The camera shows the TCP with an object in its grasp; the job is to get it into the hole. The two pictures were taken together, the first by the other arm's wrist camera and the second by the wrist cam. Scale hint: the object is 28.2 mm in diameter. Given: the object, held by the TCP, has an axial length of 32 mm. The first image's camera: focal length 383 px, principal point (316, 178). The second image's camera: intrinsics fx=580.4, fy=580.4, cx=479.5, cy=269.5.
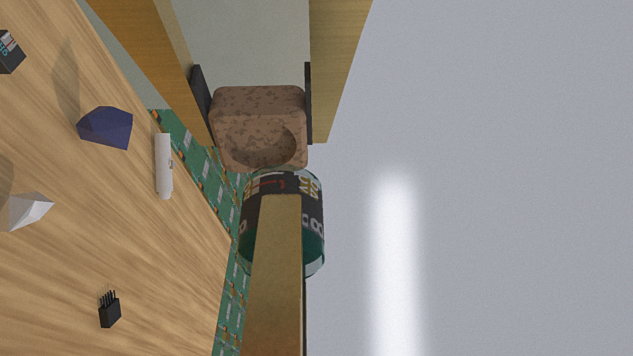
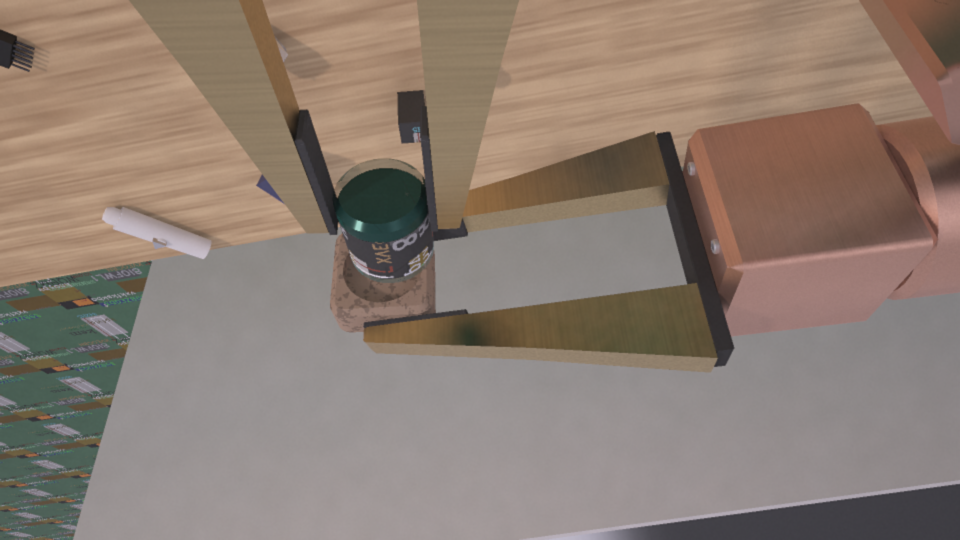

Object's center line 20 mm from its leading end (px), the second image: (385, 215)
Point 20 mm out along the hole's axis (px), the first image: (257, 181)

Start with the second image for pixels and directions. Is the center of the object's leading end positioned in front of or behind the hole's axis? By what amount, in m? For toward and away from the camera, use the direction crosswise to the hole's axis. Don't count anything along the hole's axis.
0.0133 m in front
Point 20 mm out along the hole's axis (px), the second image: (374, 238)
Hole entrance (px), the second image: (382, 267)
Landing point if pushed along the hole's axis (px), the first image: (285, 130)
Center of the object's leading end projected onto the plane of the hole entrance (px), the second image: (403, 291)
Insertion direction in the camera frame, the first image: [-0.02, -0.77, 0.64]
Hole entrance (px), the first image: (260, 145)
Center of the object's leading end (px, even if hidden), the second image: (393, 250)
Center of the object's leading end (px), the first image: (283, 186)

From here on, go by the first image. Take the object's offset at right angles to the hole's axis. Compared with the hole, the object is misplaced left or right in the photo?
Right

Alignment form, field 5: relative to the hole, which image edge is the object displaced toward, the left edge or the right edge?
Right edge

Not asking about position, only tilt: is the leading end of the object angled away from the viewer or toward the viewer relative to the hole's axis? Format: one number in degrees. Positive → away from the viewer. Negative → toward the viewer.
+1

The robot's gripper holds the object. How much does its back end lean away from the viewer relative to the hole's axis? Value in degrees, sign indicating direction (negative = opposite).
-1

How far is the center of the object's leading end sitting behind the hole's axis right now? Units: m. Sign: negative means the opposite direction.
-0.0100

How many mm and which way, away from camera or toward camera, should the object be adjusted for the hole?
10.0 mm away from the camera.
